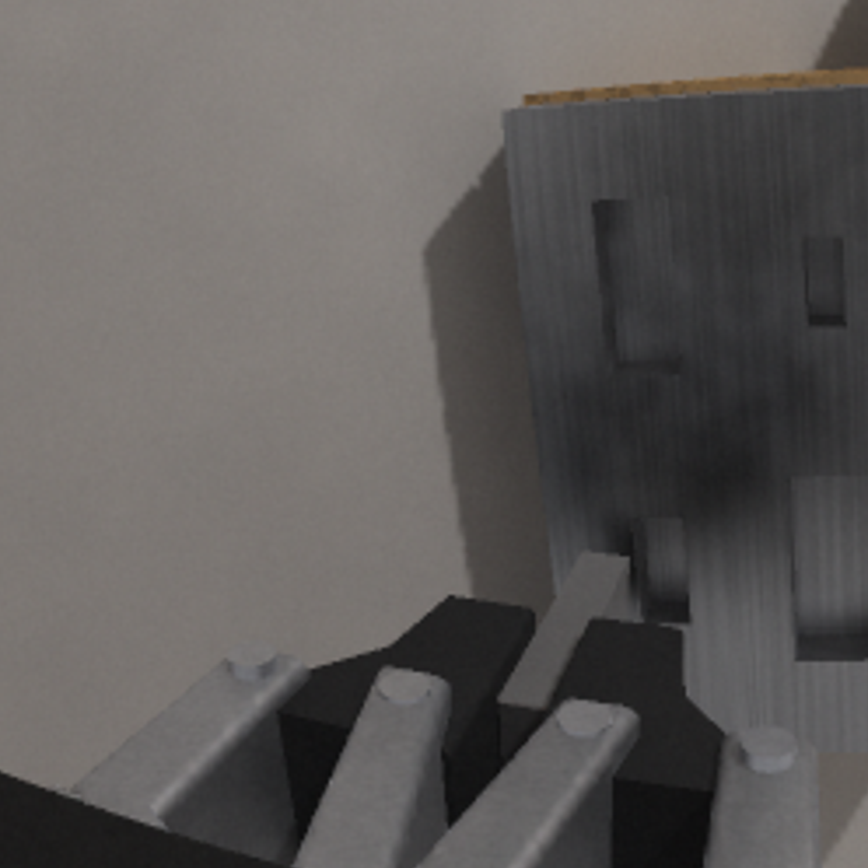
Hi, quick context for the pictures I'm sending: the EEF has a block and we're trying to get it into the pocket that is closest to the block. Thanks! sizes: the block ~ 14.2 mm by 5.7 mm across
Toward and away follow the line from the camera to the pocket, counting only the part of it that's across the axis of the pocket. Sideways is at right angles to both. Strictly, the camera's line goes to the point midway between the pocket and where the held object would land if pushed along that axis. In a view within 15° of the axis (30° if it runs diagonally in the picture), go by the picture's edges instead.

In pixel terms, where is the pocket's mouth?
(661, 572)

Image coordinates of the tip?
(605, 605)

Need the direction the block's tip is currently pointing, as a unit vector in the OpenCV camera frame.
[0.15, -0.25, 0.96]

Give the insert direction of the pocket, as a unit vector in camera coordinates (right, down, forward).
[0.15, -0.25, 0.96]

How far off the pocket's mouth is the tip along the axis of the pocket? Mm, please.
5.8 mm

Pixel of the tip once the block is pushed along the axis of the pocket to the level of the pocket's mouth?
(616, 583)

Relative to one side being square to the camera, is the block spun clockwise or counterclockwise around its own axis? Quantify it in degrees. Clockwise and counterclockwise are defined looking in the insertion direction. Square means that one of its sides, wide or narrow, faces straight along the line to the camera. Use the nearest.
Counterclockwise, 21.1°

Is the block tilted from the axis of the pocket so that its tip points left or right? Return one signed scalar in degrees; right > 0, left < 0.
0.0

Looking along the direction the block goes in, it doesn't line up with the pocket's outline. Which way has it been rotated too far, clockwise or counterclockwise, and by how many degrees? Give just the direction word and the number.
clockwise 7.0

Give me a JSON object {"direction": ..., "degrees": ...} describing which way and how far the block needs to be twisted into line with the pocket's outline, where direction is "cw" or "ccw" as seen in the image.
{"direction": "ccw", "degrees": 7.0}

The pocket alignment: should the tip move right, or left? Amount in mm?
Right, 4.6 mm

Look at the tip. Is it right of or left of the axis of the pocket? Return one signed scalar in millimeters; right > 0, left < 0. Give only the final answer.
-4.6

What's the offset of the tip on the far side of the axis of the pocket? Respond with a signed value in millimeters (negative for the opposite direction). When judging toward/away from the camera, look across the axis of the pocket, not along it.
4.1
